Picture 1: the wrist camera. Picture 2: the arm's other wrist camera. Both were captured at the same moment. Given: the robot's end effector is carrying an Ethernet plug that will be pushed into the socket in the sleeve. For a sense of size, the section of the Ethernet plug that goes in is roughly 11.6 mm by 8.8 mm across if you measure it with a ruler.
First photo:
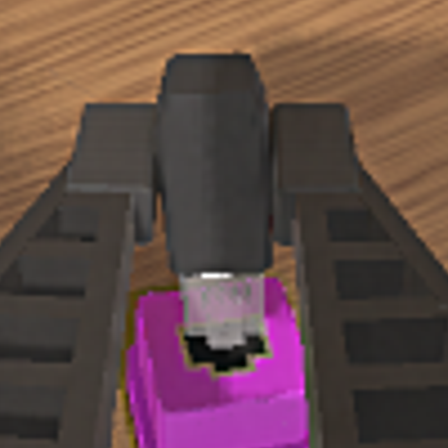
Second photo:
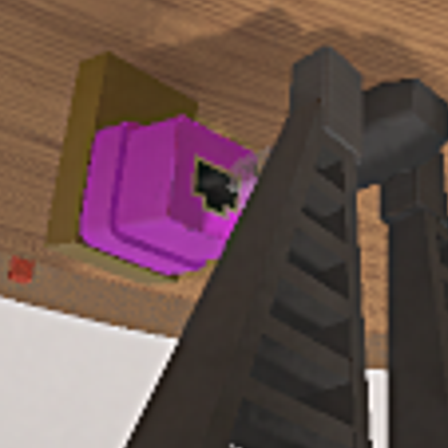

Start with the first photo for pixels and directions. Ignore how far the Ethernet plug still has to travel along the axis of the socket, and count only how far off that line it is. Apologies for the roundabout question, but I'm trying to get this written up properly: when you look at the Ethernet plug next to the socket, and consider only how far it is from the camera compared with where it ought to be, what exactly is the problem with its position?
It's too close to the camera
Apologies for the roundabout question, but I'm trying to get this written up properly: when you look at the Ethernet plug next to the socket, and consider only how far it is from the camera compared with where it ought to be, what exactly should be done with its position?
Move it farther from the camera
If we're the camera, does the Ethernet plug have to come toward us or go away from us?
away from us
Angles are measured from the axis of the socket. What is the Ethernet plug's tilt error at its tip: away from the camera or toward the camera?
The tip is off by 5° toward the camera.
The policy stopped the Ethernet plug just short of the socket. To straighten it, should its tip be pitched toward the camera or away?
Its tip should be pitched away from the camera.
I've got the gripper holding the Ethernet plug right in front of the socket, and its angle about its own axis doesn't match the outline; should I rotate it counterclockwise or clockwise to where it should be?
Rotate it 13° counterclockwise.
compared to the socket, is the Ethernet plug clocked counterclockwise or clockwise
clockwise
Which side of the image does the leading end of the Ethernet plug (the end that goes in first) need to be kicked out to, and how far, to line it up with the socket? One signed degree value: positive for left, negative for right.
6°
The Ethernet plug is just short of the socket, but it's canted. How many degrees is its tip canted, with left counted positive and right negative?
-6°
